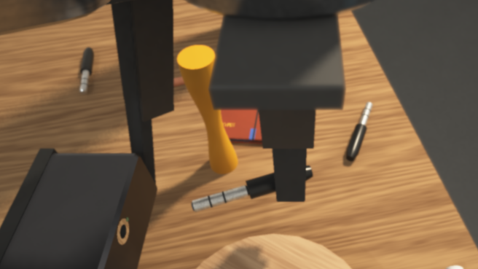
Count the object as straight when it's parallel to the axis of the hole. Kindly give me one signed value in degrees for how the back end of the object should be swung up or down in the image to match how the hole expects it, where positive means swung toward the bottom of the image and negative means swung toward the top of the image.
+18°

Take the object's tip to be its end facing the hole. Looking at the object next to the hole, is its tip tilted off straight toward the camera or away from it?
Its tip is tilted off toward the camera.

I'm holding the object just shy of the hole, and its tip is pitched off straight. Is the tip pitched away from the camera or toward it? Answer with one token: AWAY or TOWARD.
TOWARD

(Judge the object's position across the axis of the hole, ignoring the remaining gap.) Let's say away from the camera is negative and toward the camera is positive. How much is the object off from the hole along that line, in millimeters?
-21.3 mm

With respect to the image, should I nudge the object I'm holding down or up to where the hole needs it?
down

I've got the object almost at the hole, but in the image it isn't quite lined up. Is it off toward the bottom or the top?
top

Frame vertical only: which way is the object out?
Toward the top
